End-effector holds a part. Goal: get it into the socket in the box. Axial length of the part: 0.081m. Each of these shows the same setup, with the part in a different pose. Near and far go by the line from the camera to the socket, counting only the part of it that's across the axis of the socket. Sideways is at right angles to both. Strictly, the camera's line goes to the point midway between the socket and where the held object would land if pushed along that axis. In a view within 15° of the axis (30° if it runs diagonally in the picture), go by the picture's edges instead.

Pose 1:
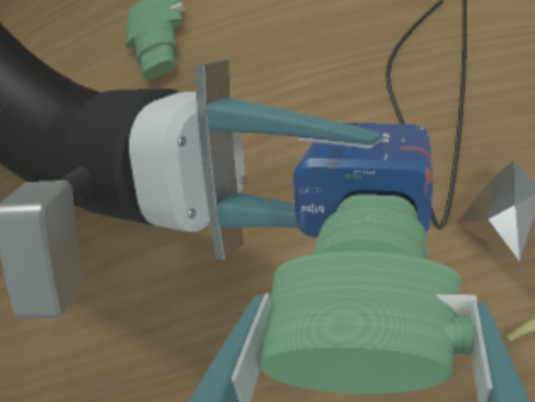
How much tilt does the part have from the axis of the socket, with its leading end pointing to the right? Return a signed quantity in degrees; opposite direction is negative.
0

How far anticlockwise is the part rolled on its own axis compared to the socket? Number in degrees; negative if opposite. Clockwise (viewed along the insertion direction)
0

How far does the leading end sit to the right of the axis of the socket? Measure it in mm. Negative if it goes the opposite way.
0
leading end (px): [376, 216]

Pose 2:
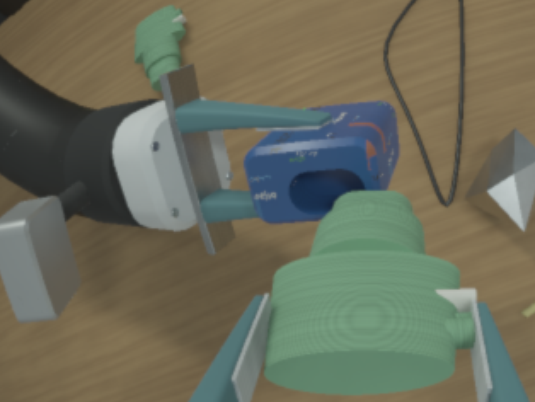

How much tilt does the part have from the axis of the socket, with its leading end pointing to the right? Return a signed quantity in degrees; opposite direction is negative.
-6

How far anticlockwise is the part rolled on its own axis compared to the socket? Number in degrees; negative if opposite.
-5

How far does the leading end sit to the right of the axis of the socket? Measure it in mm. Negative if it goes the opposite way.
18
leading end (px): [372, 211]

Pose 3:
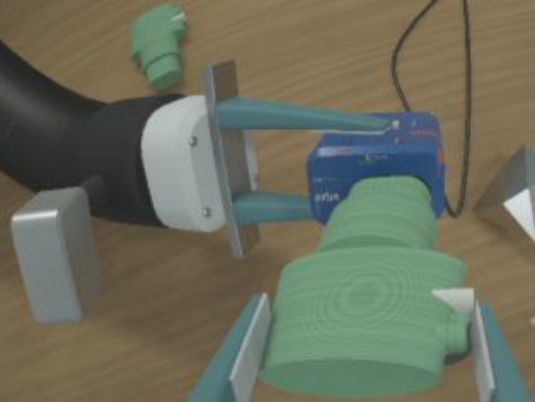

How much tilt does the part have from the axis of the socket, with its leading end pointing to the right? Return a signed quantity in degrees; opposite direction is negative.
4

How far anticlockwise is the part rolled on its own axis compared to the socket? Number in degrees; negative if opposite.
5

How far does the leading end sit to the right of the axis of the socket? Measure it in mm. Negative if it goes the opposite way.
-1
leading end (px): [390, 197]

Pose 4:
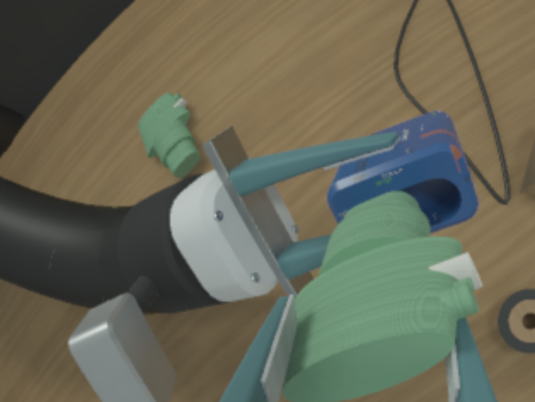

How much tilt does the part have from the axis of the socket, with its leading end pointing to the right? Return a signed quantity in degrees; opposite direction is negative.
0

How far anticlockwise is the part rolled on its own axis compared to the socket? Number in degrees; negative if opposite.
2

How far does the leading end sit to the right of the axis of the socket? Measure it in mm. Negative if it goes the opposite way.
-14
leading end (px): [381, 218]

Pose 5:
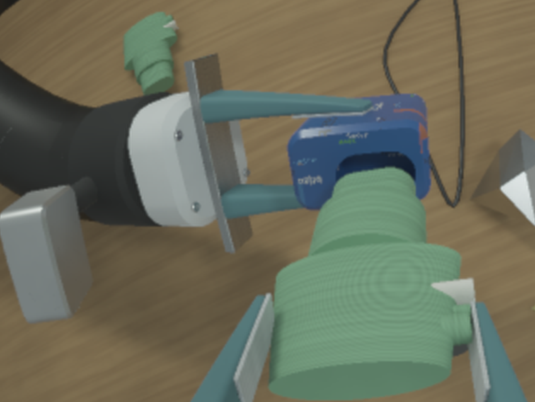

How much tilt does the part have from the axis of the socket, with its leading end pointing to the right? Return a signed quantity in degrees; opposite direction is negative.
-3

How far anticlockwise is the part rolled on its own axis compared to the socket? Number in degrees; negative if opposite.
4

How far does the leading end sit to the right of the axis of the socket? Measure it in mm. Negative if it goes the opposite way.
1
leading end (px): [374, 190]

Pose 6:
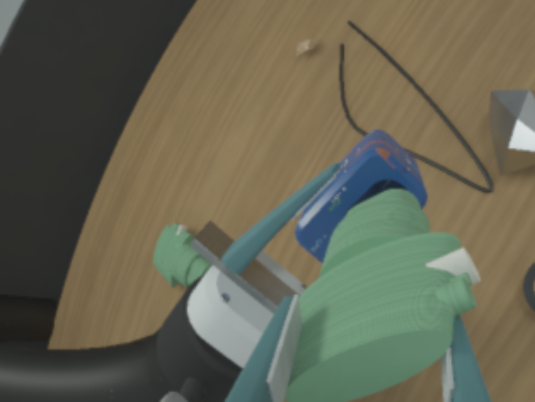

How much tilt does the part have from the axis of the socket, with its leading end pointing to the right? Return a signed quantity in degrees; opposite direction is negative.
4

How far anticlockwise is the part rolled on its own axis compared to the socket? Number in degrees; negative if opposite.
-17

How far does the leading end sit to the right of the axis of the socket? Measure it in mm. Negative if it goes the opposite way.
2
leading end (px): [382, 216]

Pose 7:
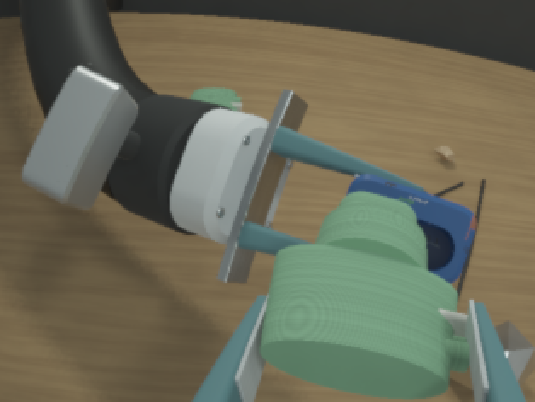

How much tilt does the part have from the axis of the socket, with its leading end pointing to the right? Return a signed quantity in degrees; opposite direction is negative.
1

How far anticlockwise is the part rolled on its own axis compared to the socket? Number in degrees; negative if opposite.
3

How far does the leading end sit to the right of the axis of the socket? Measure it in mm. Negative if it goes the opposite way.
-15
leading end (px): [377, 216]

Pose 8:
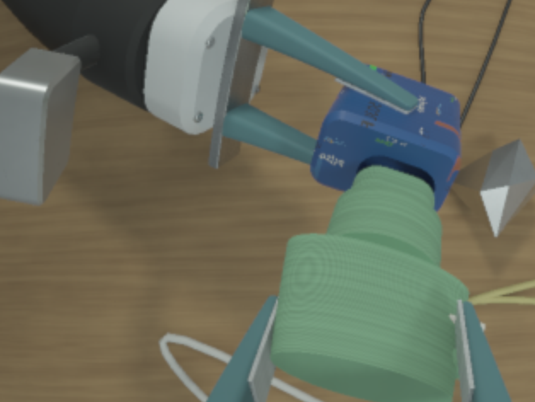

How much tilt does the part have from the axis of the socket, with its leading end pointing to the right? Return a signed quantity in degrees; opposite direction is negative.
0

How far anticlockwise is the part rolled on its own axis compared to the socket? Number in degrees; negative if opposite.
0

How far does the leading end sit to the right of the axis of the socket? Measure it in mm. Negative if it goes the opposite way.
0
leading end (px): [394, 191]
